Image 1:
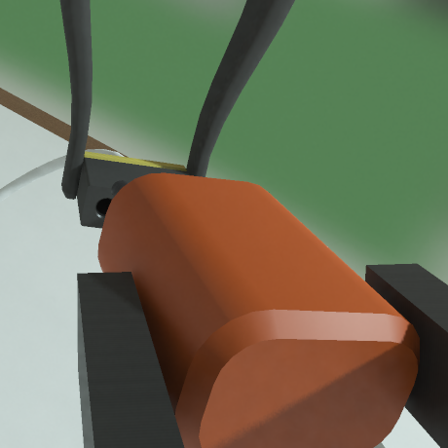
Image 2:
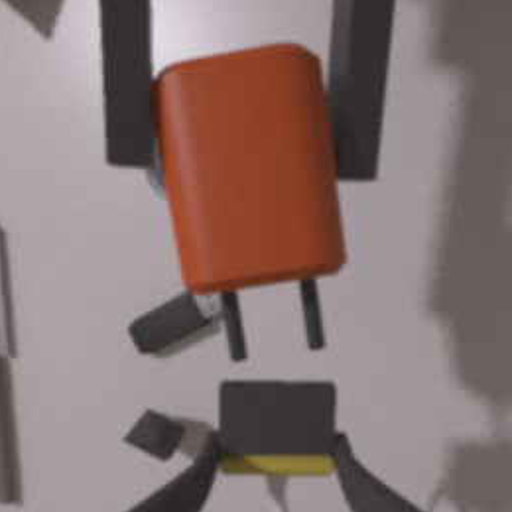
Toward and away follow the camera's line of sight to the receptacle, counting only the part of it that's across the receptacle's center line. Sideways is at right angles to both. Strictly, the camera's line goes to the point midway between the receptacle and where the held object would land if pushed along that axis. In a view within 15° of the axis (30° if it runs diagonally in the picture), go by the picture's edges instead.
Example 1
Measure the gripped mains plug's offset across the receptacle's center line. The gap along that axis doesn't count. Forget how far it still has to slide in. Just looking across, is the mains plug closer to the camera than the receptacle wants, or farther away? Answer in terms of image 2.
closer

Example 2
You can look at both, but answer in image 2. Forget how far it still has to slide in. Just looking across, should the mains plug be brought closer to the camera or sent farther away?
farther away

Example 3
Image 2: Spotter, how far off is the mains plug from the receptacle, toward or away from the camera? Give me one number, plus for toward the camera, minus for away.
+11 mm

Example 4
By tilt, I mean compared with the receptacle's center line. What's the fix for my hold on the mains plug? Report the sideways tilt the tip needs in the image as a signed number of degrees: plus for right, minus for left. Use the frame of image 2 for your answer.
-9°

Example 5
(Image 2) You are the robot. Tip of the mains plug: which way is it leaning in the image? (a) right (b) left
a

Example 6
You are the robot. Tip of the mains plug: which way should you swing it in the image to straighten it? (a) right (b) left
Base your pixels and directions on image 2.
b
